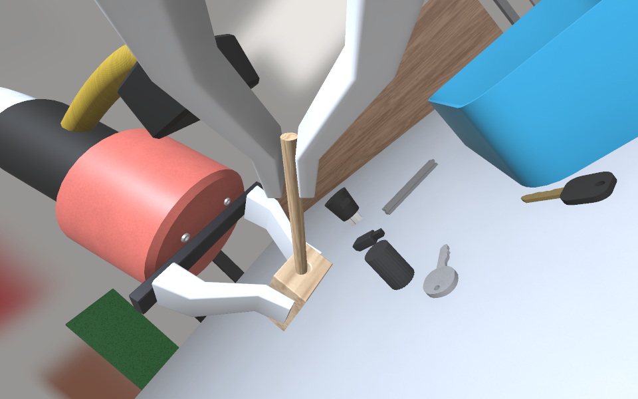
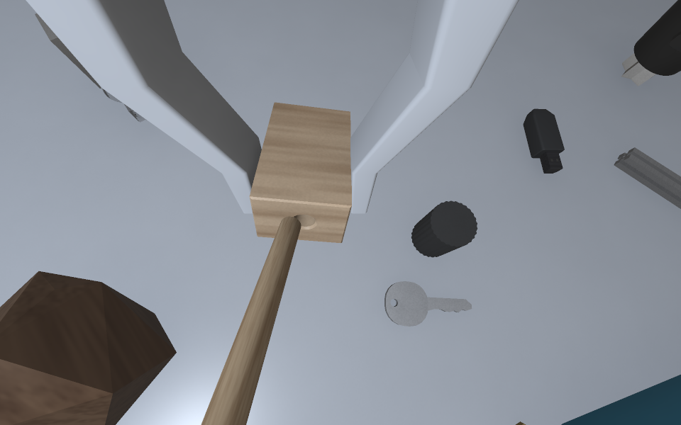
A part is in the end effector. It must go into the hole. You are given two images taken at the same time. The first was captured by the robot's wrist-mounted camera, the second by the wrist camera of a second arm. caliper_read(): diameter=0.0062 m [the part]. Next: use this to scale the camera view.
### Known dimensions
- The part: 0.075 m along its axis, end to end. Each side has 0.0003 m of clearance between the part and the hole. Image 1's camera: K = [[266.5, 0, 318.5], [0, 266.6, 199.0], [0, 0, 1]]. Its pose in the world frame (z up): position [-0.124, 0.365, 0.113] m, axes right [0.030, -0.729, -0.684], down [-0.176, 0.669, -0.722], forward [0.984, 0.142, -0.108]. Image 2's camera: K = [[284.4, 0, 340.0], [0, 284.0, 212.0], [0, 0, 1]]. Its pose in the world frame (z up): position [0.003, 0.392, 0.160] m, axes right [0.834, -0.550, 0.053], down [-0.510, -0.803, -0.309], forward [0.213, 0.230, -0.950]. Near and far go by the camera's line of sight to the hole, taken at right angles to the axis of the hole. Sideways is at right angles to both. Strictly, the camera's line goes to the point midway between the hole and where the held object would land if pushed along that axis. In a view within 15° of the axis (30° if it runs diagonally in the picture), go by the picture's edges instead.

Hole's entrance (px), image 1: (305, 266)
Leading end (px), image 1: (301, 269)
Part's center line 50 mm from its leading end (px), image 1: (294, 194)
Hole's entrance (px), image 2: (304, 222)
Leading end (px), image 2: (290, 225)
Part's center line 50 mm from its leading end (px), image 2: (227, 415)
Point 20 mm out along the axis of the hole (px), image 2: (297, 285)
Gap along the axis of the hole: 1.7 mm
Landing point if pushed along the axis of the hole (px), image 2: (291, 220)
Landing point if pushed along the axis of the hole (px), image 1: (300, 271)

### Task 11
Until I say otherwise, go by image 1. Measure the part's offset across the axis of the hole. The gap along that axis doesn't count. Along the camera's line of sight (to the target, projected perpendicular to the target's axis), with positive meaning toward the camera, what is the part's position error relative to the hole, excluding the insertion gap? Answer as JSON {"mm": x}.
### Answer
{"mm": 3.7}

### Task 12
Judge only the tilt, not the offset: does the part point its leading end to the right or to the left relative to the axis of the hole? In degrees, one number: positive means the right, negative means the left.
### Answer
21.3

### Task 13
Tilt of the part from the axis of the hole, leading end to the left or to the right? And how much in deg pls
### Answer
Right, 21.3°
